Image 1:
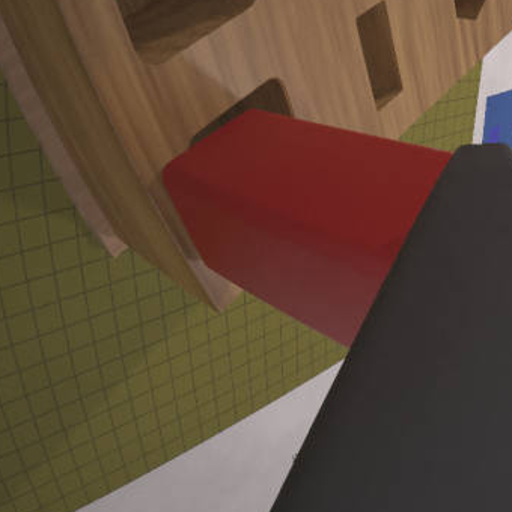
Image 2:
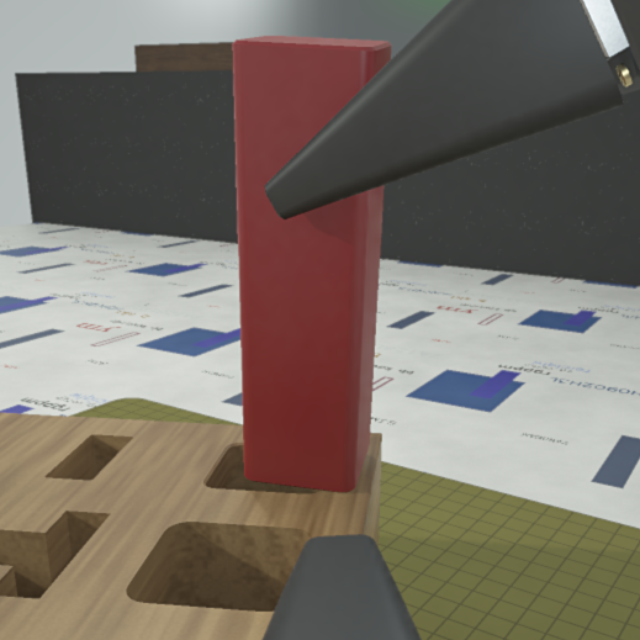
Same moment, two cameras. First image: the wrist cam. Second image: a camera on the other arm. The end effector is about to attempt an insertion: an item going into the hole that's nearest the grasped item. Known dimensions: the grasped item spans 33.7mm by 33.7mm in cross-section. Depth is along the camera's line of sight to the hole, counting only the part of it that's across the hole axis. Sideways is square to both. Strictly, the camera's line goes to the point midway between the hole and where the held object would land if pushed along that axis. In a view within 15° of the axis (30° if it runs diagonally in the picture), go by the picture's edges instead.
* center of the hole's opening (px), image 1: [254, 159]
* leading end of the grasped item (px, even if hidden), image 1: [231, 189]
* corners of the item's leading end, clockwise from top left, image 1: [159, 170], [255, 107], [292, 204], [210, 270]
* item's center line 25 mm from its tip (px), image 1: [287, 212]
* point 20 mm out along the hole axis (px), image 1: [303, 179]
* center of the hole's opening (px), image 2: [271, 466]
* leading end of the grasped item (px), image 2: [309, 460]
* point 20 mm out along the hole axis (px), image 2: [270, 405]
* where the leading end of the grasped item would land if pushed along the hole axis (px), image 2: [309, 467]
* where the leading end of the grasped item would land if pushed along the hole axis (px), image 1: [225, 186]
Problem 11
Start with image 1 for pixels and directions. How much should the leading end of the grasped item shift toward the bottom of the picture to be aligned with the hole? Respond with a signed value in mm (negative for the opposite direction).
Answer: -10.1
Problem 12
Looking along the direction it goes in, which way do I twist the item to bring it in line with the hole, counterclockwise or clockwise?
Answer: Twist it 4° counterclockwise.
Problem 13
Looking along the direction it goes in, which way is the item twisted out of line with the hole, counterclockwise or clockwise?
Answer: It's twisted 4° clockwise out of line.
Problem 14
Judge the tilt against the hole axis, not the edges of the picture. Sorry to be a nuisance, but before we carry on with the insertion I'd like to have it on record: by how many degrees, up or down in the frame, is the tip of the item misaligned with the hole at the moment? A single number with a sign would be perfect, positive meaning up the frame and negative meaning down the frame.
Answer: -2°
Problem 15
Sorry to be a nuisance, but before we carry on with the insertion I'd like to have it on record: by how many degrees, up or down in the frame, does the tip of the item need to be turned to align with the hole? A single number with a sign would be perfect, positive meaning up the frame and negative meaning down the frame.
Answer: +2°
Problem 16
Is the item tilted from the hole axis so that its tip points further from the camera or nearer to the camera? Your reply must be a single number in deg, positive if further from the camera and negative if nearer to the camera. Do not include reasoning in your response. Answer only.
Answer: 7
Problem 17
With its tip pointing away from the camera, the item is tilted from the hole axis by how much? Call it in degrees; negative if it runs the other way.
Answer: 7
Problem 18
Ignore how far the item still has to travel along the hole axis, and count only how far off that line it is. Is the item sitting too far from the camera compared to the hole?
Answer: No
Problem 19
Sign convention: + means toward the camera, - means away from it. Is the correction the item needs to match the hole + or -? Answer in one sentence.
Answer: The correction is -.
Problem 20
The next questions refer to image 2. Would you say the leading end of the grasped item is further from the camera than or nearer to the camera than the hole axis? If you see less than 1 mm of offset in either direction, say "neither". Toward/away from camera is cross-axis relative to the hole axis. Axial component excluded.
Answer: nearer
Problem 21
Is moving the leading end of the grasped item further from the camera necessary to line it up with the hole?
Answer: yes
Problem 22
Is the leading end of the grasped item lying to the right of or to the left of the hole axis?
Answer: right
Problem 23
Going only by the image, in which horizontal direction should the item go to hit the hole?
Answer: Leftward
